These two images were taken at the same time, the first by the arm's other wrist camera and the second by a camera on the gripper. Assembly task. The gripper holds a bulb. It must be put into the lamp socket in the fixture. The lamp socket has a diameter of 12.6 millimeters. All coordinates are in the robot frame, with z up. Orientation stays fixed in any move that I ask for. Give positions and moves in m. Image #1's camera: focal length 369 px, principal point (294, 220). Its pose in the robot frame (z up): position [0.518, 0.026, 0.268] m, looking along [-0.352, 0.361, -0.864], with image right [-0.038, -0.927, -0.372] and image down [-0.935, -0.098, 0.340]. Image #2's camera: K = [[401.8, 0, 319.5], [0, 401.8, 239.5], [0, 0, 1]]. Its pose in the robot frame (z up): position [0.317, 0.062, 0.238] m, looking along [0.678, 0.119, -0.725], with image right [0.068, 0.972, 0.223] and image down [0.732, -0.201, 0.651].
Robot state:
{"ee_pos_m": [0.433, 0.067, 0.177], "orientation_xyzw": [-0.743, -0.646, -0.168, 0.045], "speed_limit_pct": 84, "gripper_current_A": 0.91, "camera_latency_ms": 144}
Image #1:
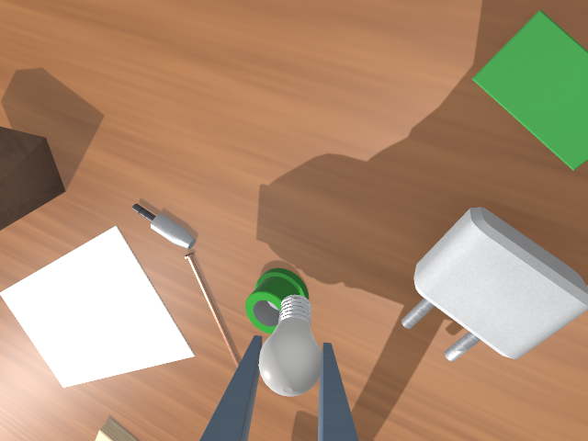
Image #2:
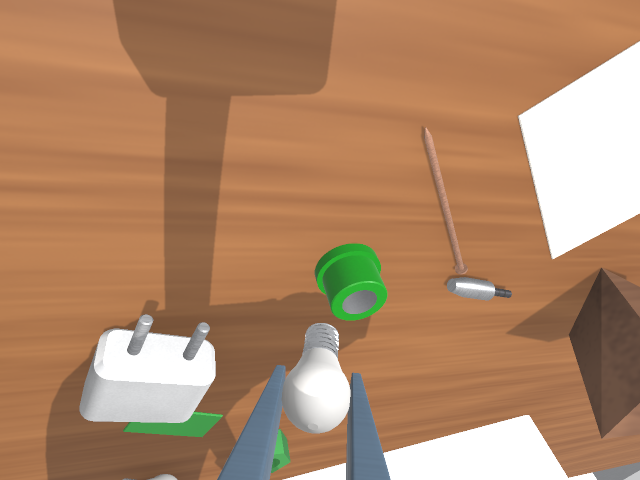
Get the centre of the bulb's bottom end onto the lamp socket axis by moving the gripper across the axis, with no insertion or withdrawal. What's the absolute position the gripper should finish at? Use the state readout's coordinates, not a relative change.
[0.424, 0.082, 0.177]
